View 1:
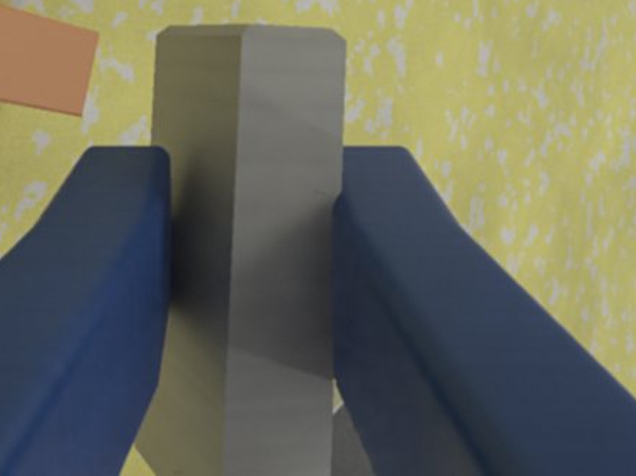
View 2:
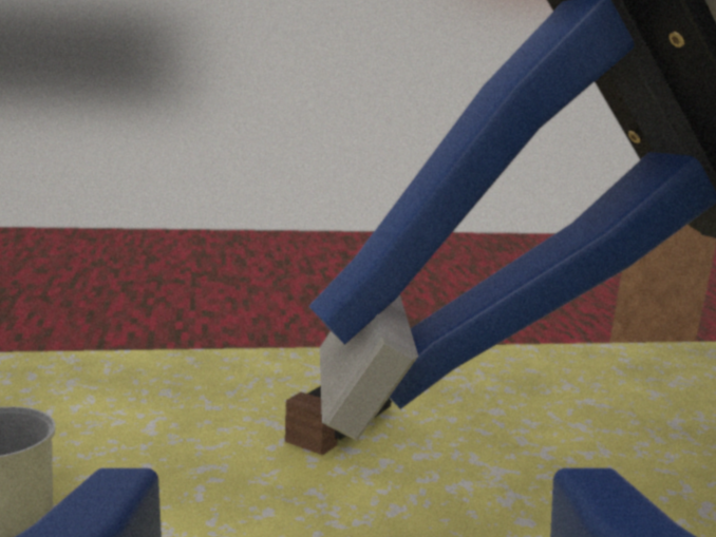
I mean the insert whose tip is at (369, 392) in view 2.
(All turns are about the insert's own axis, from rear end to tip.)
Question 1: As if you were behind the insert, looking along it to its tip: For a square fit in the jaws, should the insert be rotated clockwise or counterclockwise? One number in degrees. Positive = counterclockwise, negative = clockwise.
+20.9
